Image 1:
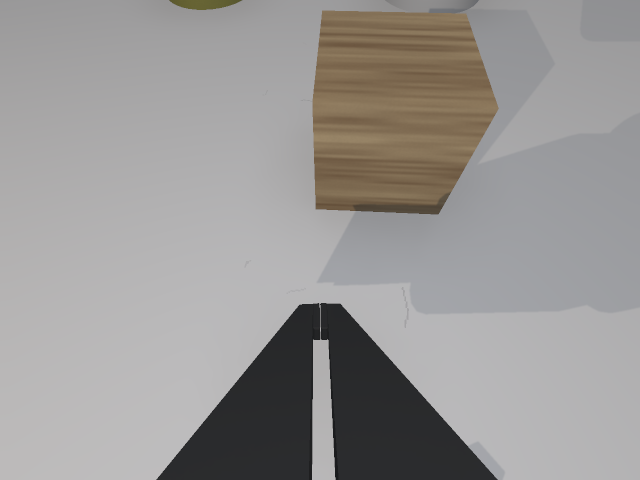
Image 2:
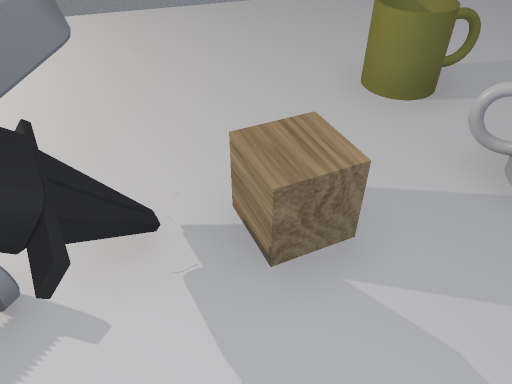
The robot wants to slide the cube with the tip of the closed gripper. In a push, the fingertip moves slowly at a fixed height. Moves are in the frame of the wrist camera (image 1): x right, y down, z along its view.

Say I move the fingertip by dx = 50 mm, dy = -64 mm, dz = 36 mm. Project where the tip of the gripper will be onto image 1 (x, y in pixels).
(424, 157)

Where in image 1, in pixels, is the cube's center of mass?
(384, 119)

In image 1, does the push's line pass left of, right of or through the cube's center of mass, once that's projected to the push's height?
Right of it

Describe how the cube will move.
It slides, and turns counterclockwise by about 30° (seen from above).

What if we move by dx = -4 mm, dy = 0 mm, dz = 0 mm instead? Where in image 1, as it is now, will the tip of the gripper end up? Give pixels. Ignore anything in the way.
(308, 308)
